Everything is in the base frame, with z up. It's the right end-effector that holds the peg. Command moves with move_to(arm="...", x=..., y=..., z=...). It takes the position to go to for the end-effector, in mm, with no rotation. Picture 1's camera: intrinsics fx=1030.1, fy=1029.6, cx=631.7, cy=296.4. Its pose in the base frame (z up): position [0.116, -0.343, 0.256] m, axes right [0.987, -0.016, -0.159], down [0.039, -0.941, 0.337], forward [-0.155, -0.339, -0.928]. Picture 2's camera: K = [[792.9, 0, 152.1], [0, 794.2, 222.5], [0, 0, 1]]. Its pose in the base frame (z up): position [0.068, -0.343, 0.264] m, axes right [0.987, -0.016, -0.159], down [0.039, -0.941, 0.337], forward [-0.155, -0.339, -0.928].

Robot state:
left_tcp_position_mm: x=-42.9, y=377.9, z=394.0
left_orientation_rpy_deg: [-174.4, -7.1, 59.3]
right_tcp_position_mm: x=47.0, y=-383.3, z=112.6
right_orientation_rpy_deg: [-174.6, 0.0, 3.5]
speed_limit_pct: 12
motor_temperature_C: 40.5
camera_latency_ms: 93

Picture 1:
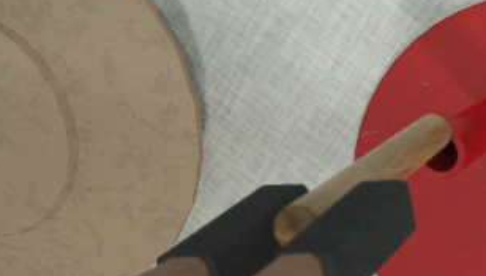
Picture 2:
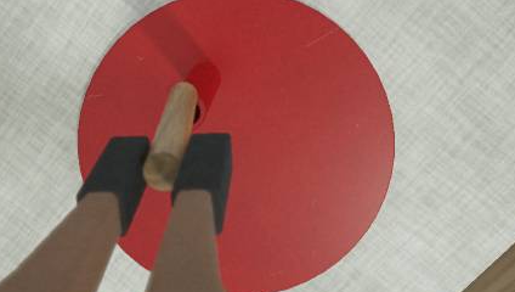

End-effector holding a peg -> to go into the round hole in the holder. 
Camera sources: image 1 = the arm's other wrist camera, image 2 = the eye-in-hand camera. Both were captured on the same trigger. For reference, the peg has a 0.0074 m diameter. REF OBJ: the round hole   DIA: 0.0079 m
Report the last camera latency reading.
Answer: 93 ms

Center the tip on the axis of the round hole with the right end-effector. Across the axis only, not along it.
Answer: move_to(arm="right", x=47.4, y=-388.1, z=112.6)
